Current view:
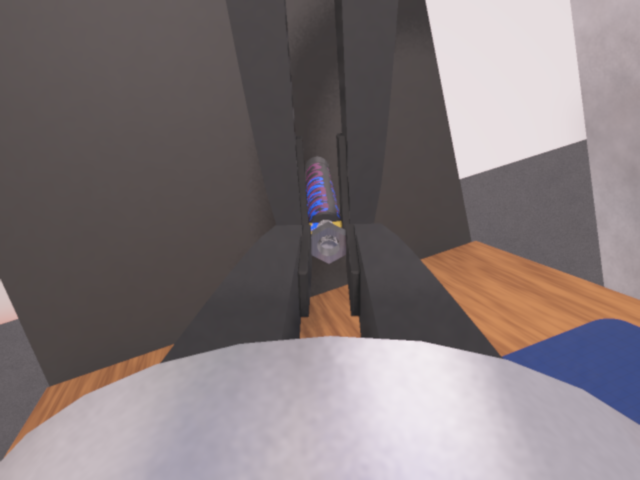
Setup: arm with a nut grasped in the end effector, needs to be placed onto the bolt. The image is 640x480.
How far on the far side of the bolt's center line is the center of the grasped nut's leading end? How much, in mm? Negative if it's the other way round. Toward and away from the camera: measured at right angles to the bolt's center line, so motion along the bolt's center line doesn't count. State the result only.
-4

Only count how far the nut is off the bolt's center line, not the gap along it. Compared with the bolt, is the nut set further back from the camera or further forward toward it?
Further forward

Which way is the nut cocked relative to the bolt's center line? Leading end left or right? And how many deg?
Right, 3°
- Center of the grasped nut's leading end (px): [328, 238]
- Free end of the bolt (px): [328, 248]
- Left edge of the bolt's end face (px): [319, 250]
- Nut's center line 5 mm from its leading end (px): [328, 245]
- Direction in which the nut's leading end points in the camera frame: [0.01, -0.39, 0.92]
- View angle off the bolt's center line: 24°
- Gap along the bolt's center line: 3 mm
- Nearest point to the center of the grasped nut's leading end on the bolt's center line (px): [329, 252]
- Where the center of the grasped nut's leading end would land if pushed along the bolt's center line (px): [328, 235]
